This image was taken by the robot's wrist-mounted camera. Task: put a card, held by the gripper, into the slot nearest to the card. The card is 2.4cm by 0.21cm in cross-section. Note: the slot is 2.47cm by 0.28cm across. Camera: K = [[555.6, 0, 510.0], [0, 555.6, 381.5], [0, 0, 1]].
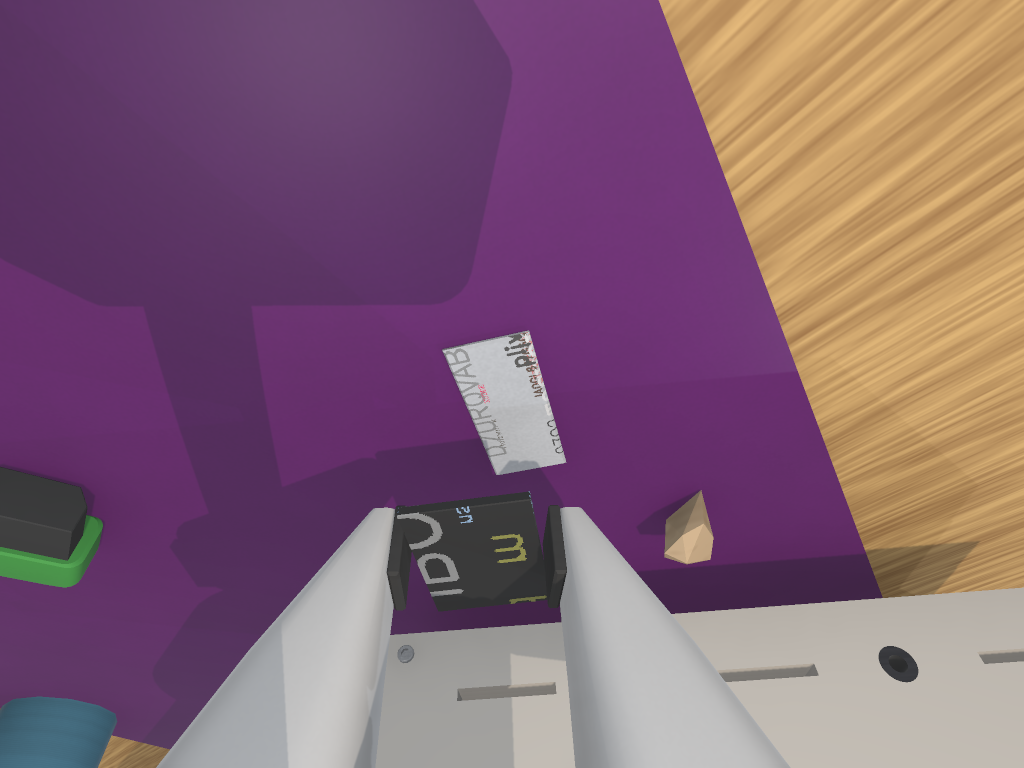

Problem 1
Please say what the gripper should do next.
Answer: Tilt the card's tail end 2 degrees right and 6 degrees closer to the camera, pivoting on its leading end. Move the card 2.5 mm left and 5.3 mm closer to the camera. Then slide it straight in.
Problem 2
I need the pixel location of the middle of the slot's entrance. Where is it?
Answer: x=506, y=691
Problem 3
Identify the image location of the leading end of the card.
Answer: x=494, y=601
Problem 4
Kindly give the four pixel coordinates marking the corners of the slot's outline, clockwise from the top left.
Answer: x=457, y=688, x=555, y=681, x=556, y=694, x=457, y=701
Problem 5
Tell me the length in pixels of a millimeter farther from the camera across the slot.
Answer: 4.3
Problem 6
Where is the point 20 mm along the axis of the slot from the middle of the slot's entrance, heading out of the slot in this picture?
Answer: x=497, y=660
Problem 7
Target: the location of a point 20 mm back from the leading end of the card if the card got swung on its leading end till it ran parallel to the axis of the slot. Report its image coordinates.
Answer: x=482, y=552
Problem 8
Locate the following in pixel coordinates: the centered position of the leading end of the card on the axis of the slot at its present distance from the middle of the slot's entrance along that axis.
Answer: x=489, y=629
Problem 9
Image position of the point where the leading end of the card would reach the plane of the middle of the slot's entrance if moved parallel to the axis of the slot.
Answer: x=510, y=666
